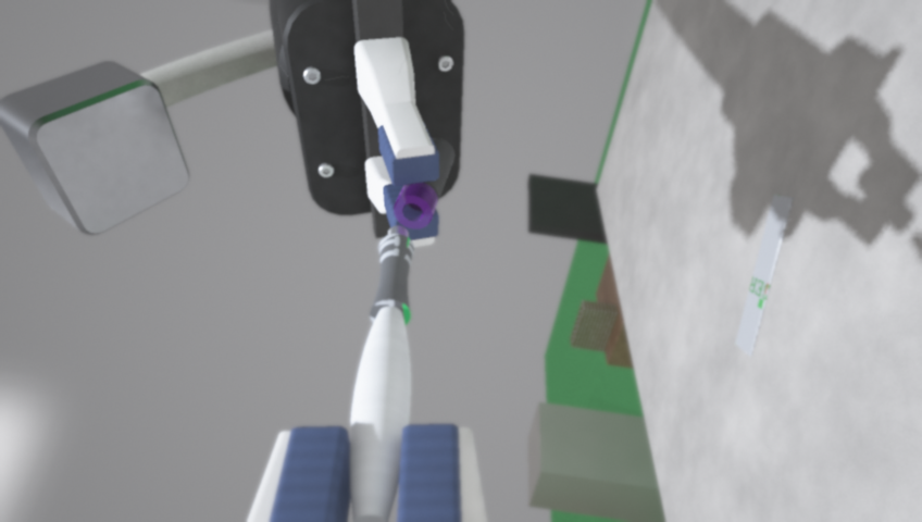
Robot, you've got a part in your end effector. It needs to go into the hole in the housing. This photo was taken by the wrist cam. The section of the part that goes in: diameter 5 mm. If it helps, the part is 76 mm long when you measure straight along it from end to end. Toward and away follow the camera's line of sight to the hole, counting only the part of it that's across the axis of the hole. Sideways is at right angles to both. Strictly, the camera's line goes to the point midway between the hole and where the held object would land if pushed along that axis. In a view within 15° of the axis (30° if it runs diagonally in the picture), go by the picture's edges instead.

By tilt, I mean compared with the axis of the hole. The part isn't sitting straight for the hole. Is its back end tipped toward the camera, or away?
Toward
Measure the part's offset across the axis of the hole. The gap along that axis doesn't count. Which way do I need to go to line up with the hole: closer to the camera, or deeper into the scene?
Closer to the camera.
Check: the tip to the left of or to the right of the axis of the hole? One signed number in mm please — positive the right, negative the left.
-1.2
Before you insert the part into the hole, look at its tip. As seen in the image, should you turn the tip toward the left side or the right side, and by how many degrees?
The right side, 10 degrees
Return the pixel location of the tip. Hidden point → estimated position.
(398, 233)
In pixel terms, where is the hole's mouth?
(412, 212)
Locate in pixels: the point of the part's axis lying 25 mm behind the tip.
(392, 298)
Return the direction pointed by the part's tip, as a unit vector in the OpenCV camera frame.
[-0.03, -0.61, 0.79]
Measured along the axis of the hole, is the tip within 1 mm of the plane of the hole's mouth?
no
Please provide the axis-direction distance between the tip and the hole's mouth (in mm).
9.4
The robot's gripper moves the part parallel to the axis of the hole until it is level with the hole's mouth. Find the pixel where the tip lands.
(407, 213)
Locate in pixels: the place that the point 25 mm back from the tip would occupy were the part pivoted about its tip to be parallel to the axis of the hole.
(369, 297)
